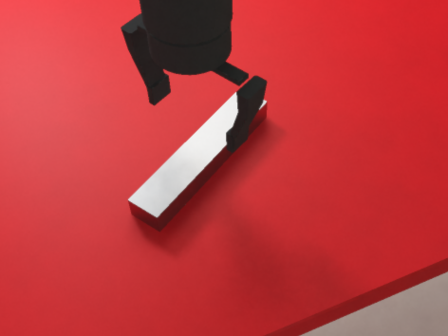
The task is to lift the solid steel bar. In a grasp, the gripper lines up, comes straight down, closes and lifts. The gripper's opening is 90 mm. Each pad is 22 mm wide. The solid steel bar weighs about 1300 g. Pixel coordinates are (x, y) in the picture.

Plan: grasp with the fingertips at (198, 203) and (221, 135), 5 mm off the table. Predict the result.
A finger hits the solid steel bar on the way in.
